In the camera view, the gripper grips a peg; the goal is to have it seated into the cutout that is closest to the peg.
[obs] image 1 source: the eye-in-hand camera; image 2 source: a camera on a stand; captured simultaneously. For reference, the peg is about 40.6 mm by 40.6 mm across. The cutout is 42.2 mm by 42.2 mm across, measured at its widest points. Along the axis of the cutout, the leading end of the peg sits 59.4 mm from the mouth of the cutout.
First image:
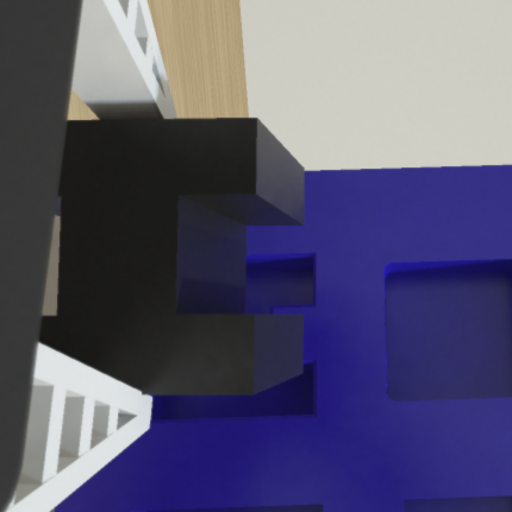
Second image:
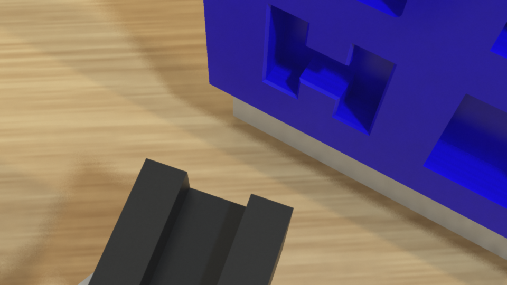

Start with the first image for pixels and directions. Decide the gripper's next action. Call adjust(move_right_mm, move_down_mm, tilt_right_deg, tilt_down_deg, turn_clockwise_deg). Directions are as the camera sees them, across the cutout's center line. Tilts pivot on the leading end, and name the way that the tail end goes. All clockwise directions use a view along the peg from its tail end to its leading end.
adjust(-4.9, 2.4, 3, -12, -2)
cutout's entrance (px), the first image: [232, 335]
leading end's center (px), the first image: [202, 270]
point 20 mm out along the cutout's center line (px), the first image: [217, 320]
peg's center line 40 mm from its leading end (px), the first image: [129, 256]
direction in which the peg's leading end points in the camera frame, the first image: [0.04, 0.11, 0.99]
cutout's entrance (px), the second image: [321, 74]
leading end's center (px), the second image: [220, 207]
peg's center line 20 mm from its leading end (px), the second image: [194, 273]
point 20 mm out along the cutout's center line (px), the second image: [292, 118]
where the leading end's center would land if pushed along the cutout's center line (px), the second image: [317, 62]
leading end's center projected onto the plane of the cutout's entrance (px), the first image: [251, 326]
